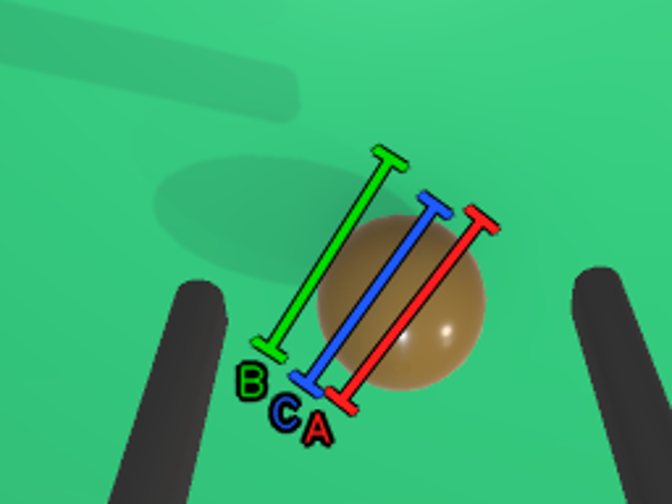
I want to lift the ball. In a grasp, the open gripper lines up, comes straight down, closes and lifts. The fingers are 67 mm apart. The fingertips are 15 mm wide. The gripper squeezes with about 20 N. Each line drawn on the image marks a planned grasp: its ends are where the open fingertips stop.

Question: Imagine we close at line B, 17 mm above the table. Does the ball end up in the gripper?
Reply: No.
